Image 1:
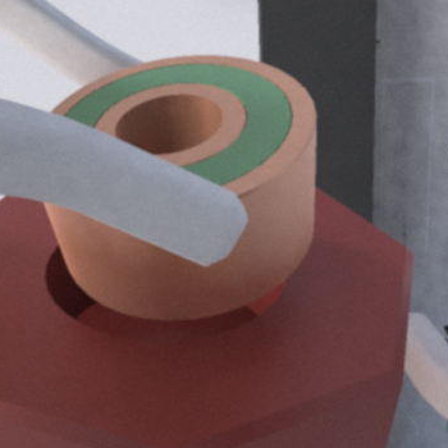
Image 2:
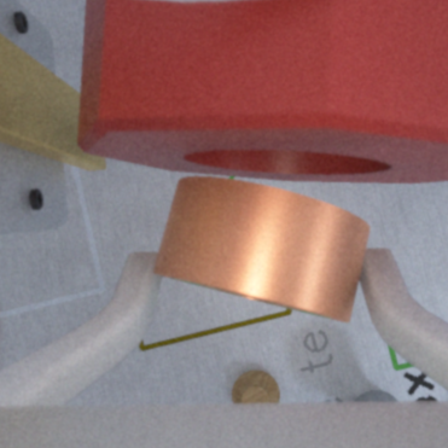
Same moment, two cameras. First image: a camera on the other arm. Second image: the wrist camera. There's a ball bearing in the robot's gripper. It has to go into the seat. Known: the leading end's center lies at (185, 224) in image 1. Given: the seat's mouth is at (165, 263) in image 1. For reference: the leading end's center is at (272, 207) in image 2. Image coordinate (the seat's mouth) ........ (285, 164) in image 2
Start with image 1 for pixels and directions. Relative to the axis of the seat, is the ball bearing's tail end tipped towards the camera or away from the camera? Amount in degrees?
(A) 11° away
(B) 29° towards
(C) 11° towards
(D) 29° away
C
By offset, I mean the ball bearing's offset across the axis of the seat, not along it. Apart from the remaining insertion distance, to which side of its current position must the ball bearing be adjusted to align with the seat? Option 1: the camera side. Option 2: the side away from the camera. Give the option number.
2
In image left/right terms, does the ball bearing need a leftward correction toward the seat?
Yes
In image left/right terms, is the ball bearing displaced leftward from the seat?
No
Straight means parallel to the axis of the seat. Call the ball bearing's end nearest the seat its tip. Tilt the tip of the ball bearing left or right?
Left
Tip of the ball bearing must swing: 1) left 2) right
1
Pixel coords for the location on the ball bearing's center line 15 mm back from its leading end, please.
(172, 146)
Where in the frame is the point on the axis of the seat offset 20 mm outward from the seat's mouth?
(162, 154)
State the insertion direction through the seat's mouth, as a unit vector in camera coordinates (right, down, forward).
[0.03, 0.84, 0.55]
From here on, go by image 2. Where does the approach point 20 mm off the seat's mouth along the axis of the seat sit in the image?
(280, 264)
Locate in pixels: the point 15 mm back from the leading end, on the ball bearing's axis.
(255, 278)
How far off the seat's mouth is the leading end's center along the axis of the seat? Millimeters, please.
9 mm
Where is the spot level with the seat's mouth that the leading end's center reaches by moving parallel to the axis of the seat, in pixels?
(275, 165)
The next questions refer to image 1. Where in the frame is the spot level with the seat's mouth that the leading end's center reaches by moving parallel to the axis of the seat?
(185, 269)
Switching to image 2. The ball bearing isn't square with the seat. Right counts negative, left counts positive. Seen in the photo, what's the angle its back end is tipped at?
11°
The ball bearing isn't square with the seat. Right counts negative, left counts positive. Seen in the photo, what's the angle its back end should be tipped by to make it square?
-11°
